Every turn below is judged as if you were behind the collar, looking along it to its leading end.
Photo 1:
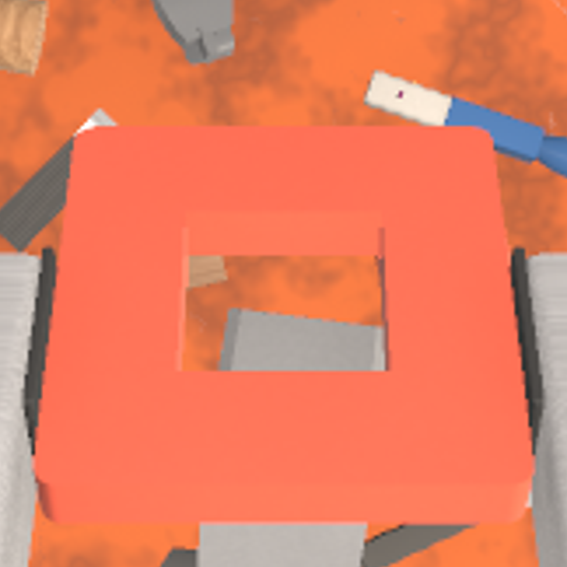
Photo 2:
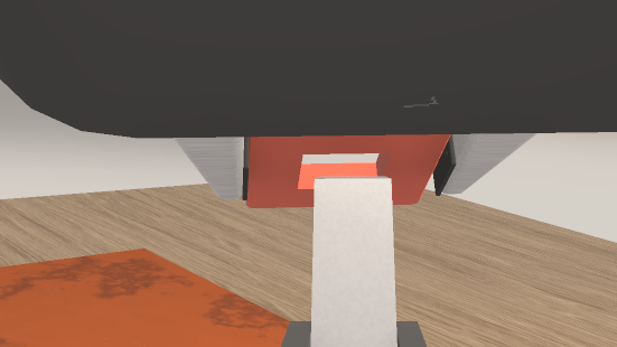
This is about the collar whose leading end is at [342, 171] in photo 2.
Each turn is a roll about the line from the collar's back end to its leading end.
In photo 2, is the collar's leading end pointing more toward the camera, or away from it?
toward

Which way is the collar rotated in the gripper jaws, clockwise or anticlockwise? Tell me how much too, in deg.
0°

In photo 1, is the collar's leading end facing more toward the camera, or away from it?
away
